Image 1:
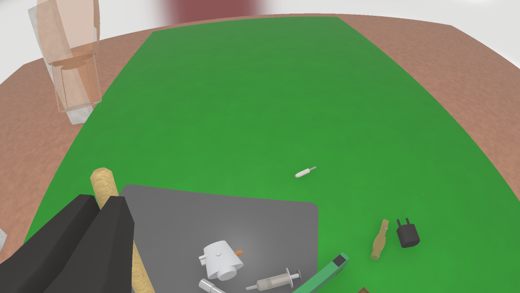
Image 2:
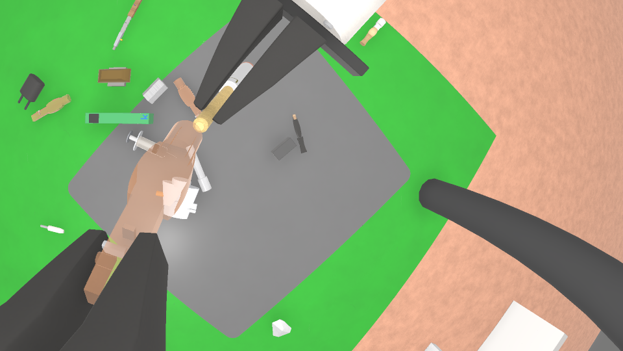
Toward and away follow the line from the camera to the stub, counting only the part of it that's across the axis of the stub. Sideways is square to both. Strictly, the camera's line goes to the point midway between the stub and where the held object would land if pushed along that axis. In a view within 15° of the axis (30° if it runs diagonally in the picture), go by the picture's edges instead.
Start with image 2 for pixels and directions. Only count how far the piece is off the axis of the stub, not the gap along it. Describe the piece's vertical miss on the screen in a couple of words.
Too far up
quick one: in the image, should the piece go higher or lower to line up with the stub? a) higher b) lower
b
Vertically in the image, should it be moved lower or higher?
Lower
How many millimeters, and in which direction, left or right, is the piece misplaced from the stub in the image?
2 mm, right
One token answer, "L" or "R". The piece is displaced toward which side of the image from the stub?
R
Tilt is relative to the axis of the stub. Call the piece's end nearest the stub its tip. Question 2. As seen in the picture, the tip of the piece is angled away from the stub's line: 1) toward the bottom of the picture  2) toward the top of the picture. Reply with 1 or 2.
2
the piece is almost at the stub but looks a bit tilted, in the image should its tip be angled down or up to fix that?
its tip should be angled down.
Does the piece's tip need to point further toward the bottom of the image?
Yes
